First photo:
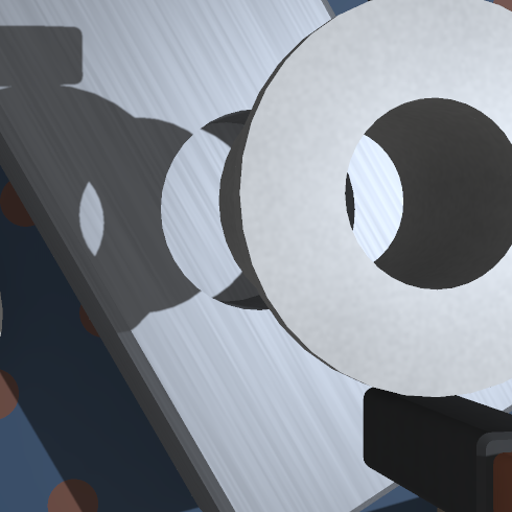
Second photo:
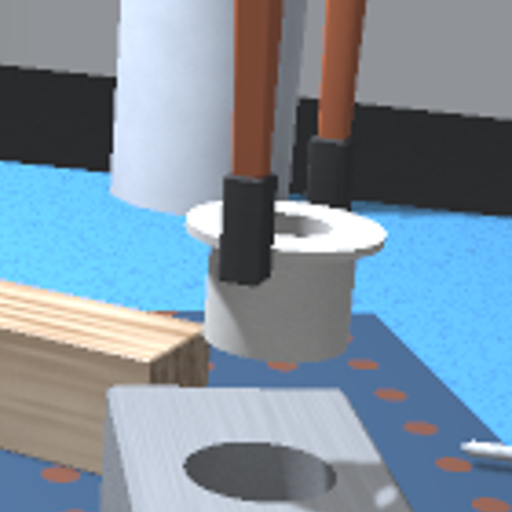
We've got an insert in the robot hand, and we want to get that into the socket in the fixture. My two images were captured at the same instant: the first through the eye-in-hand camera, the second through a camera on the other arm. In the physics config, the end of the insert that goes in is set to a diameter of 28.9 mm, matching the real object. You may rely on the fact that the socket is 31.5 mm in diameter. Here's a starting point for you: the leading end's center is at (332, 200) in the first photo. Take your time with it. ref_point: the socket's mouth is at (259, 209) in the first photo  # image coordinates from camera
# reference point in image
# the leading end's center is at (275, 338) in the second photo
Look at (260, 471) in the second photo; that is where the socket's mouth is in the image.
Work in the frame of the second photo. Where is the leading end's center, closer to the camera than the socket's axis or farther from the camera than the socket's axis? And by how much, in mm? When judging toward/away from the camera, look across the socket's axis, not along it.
1 mm closer
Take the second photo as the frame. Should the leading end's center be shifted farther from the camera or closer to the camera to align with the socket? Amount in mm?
1 mm farther
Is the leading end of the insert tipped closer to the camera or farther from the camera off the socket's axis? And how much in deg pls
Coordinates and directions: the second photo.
0°
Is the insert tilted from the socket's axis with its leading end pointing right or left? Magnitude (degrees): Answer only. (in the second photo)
0°
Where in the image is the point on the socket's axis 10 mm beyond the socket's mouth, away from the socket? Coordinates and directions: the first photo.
(282, 207)
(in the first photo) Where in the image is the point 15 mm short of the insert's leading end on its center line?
(392, 196)
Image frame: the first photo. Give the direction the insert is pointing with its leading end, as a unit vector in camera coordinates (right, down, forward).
[-0.13, 0.01, 0.99]
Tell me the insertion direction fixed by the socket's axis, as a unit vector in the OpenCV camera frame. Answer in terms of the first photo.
[-0.13, 0.02, 0.99]
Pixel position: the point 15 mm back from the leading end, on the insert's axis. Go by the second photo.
(282, 266)
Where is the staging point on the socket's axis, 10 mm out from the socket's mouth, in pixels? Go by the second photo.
(264, 425)
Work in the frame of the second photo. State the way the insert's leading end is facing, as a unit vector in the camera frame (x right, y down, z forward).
[-0.09, 0.95, 0.30]
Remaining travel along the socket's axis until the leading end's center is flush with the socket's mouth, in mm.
29 mm
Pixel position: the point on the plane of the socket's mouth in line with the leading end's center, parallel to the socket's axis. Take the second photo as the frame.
(263, 472)
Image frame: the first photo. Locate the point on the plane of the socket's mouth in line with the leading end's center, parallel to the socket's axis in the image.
(254, 207)
